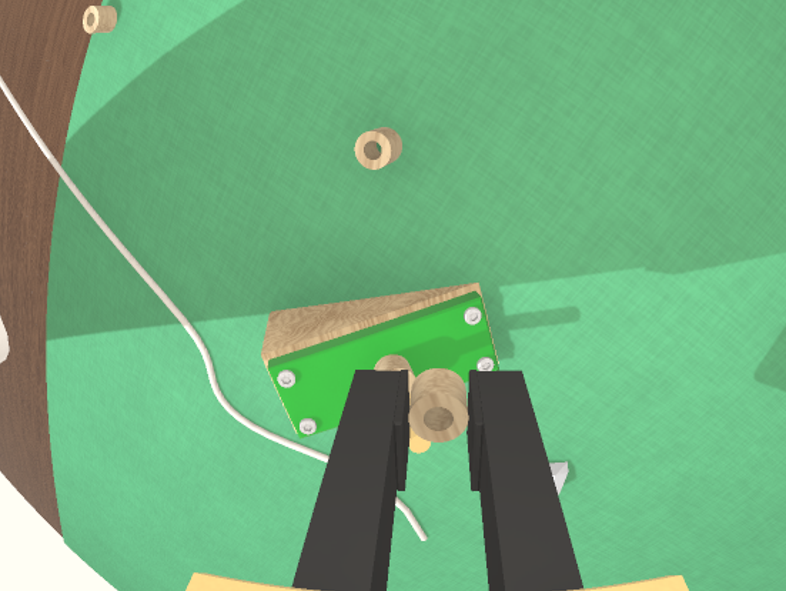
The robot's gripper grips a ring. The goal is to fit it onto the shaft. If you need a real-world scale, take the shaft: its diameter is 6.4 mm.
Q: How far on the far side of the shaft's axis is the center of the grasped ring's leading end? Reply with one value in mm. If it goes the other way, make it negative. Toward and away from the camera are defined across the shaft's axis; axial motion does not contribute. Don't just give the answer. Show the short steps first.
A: Leading end at [438, 391], shaft at [420, 444]
Gap along the axis ≈ 9.1 mm
Pushed straight on, it lands at [430, 375]
Its miss has a component of 59.0 px nearer to the camera
Scale that way ≈ 2.99 px/mm
Offset = 59.0 / 2.99 = 19.7 mm
So: -19.7
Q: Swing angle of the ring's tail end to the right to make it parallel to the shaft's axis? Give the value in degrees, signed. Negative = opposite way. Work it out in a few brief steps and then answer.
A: Leading end at [438, 391]
10 mm back along its center line: [438, 413]
If it were straight, that would be at [449, 410]
The difference has a component of 10.6 px to the left
At about 4.24 px/mm, that's 10.6 / 4.24 = 2.5 mm
Its tail end leans asin(2.5 / 10) = 14° that way, so its leading end points to the right
So: 14
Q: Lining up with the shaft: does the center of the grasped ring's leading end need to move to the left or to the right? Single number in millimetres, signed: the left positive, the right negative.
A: 10.4
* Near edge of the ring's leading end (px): [429, 368]
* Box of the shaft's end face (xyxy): [409, 434, 430, 453]
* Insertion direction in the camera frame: [-0.25, -0.21, 0.94]
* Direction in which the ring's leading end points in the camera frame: [0.00, -0.27, 0.96]
